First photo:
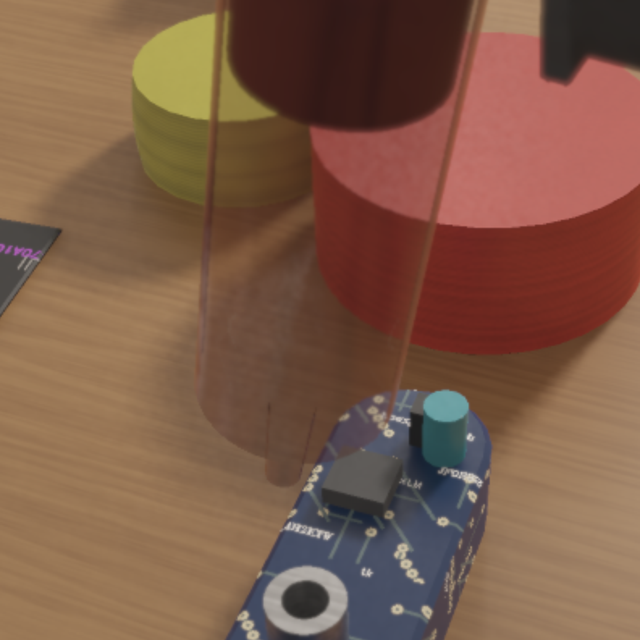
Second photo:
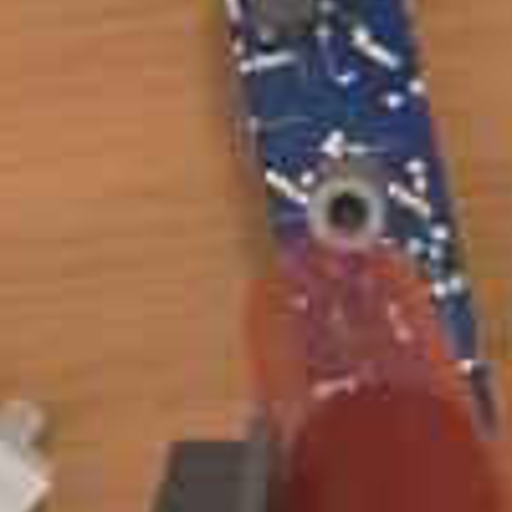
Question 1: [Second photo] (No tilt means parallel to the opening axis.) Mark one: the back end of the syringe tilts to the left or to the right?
right
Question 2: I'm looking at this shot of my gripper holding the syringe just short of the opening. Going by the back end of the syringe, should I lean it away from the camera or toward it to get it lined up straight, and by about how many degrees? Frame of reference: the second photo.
Away from the camera, 2°
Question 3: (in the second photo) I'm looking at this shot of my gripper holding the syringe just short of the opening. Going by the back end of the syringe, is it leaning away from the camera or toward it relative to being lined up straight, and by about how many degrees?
Toward the camera, 2°
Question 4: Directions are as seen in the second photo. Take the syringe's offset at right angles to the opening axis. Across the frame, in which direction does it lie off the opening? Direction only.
left
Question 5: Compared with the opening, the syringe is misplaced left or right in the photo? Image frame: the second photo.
Left
